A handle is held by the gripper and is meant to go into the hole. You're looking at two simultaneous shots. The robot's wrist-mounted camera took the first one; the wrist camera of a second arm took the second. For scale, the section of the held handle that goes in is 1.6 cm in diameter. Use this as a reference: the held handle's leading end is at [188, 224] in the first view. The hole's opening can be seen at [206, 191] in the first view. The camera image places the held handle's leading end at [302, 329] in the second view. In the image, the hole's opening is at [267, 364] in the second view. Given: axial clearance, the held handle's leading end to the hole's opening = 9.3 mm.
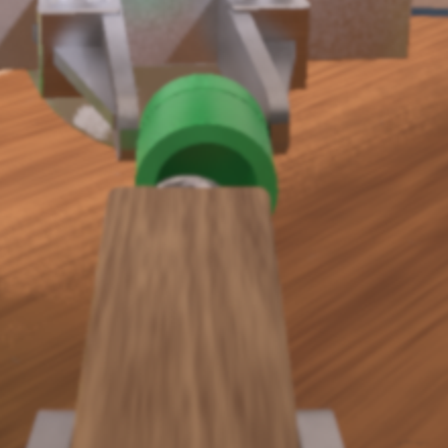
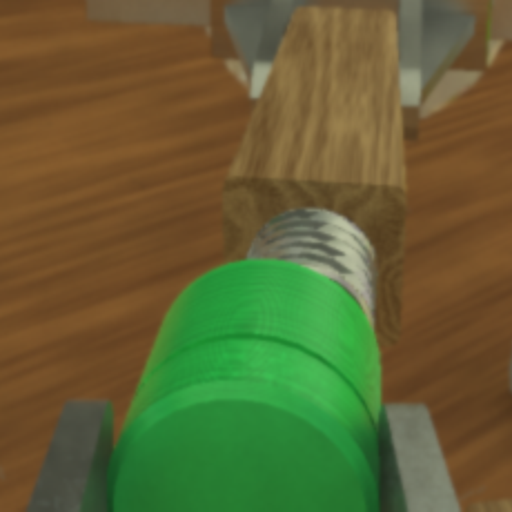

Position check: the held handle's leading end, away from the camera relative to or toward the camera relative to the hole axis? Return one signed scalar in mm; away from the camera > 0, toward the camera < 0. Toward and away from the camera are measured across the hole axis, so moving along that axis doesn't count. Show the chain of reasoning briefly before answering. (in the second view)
The second view: tip at [302, 329], hole at [267, 364]
The first view: tip at [188, 224], hole at [206, 191]
Let g be the gap along the axis, d the offset away from the second view's camera, and s the offset to the right in the second view
s ≈ 3.0 mm
In the second view it looks 4.2 mm out along the axis: 0.5 g - 0.87 d + 0.02 s = 4.2
In the first view it looks 4.7 mm out along the axis: 0.43 g + 0.9 d + 0.05 s = 4.7
Solving: g = 9.3 mm, d = 0.6 mm
=> 0.6

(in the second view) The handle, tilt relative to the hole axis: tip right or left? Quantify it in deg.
0°

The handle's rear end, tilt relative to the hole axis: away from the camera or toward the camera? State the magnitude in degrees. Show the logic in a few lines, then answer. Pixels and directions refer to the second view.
Tip at [302, 329]
50 mm back along its center line: [330, 139]
If it were straight, that would be at [324, 169]
The difference has a component of 31.2 px toward the camera
At about 6.31 px/mm, that's 31.2 / 6.31 = 4.9 mm
Its rear end leans asin(4.9 / 50) = 6° that way, so its tip points away from the camera
=> 6° toward
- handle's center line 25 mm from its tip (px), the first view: [187, 299]
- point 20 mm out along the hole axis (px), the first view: [210, 254]
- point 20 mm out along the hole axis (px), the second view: [283, 277]
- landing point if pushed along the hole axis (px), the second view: [296, 374]
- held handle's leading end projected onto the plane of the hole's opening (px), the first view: [187, 196]
